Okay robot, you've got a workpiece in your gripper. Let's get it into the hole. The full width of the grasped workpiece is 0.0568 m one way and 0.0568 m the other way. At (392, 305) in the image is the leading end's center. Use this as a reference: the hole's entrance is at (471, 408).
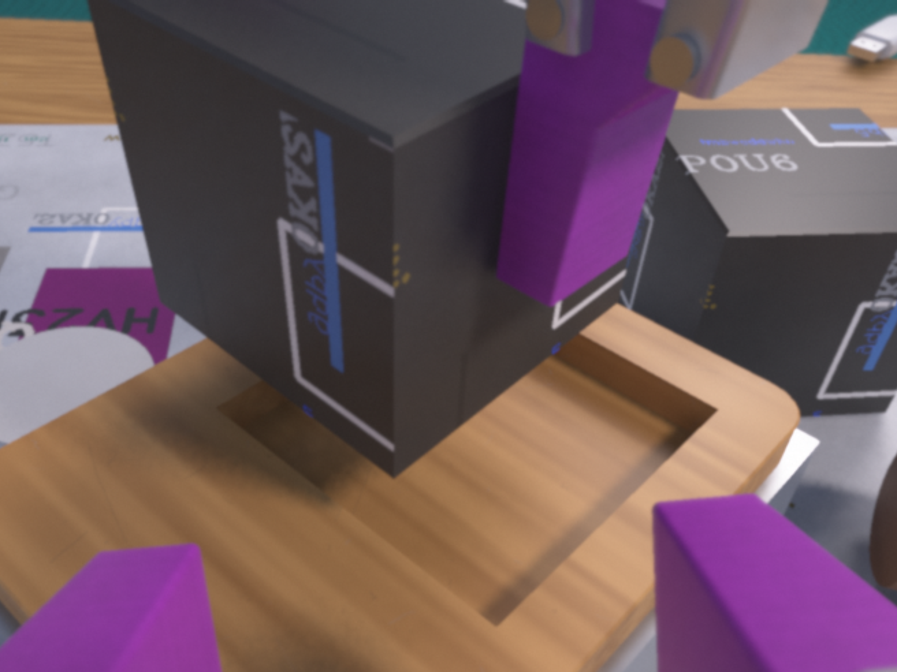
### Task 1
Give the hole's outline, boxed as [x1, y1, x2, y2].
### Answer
[215, 265, 719, 627]
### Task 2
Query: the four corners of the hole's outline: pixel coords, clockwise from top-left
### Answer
(215, 407), (455, 265), (719, 409), (496, 627)
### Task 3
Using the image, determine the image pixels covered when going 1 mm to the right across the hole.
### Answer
5.6
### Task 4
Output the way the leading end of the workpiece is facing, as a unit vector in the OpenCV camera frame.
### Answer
[-0.03, 0.69, 0.72]
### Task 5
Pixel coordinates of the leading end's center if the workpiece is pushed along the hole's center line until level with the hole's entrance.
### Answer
(391, 364)
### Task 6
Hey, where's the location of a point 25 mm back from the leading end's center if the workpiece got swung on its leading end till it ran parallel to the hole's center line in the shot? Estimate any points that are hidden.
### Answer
(394, 177)
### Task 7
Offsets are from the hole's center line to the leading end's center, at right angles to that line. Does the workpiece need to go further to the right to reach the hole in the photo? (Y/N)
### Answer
Y
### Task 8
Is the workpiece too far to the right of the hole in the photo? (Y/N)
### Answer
N
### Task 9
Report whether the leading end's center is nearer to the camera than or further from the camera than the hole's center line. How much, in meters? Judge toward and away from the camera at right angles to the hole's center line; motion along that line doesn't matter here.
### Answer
0.0107 m further
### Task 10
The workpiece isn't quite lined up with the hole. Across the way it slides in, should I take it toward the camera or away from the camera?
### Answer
toward
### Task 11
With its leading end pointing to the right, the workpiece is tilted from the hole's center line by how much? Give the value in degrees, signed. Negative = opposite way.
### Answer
1
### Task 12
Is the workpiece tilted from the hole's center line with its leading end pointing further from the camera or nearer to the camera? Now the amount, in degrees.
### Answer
3° further
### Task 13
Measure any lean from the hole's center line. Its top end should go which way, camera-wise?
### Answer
Away from the camera.
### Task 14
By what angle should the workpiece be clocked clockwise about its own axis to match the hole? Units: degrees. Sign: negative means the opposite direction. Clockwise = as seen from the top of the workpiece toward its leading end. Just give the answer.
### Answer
0
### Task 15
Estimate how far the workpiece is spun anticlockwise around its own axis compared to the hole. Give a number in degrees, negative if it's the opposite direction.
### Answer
0
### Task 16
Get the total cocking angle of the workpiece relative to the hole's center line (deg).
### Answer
3
